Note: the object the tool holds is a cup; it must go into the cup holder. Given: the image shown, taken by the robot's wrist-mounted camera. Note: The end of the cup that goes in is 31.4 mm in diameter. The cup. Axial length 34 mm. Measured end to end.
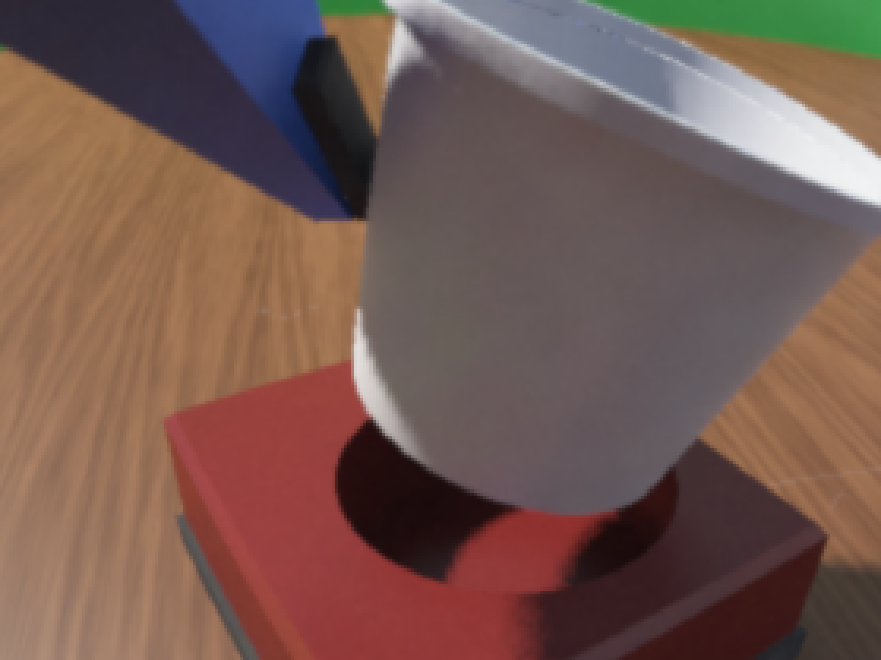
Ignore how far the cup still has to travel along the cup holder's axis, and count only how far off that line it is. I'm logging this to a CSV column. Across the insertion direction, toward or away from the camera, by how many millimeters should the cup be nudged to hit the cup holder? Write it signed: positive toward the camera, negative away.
2.3
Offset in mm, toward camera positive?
-2.3 mm
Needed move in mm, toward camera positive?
2.3 mm
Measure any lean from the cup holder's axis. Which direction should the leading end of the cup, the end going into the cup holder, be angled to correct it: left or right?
right
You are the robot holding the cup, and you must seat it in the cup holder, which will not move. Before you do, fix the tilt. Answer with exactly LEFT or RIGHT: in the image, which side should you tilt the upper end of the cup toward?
LEFT
